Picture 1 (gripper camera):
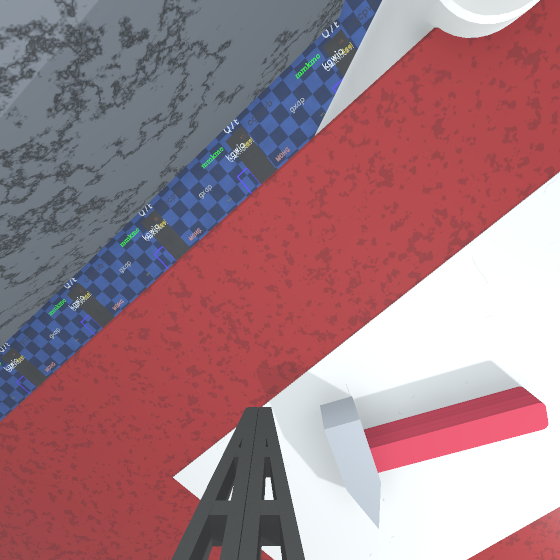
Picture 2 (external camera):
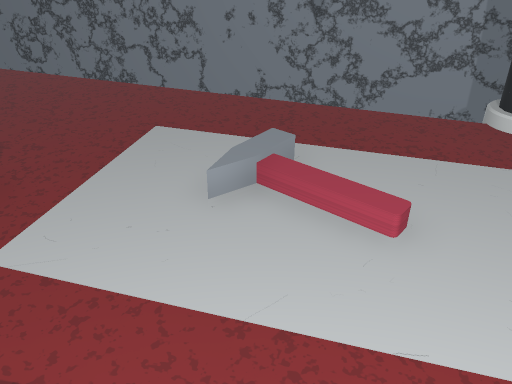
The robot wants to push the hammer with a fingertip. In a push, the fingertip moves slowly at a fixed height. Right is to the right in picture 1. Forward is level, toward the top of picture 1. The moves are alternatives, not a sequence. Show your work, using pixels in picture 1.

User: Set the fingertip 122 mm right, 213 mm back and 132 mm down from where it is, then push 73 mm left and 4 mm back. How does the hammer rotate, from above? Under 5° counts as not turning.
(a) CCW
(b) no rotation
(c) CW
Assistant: Center of mass: [361, 452]
Path: [404, 514] to [325, 516]
Looking along the push, its line passes 59 mm left of the center of mass.
Pushing on the left turns it clockwise.
Answer: c

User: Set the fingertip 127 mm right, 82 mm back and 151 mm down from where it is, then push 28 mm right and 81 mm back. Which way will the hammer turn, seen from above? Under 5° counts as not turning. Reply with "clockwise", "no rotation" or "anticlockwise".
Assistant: Center of mass: [361, 452]
Path: [418, 377] to [438, 453]
Looking along the push, its line passes 69 mm left of the center of mass.
Pushing on the left turns it clockwise.
Answer: clockwise

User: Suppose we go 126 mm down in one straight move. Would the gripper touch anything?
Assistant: Path of the gripper's tip: [258, 412] to [272, 297]
Height above the table: 159 mm to 33 mm
Nothing is in the way.
Answer: No
